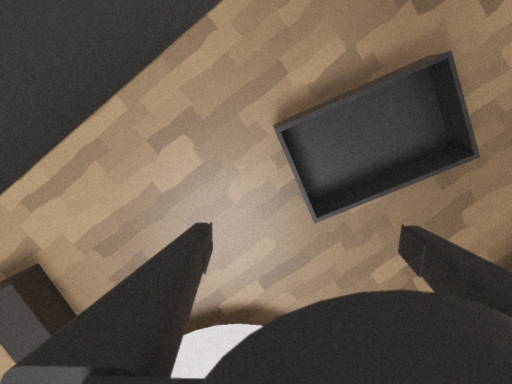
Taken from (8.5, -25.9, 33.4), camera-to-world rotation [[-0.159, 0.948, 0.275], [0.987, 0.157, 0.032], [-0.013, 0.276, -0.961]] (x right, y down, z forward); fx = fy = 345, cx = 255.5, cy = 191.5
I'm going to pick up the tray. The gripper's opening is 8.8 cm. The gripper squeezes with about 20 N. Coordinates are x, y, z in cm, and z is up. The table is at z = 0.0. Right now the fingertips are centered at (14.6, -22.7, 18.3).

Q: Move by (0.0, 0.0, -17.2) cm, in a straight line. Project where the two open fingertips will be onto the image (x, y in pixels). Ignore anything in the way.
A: (236, 163) and (329, 165)

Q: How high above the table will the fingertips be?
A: 1.1 cm

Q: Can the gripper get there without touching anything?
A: Yes
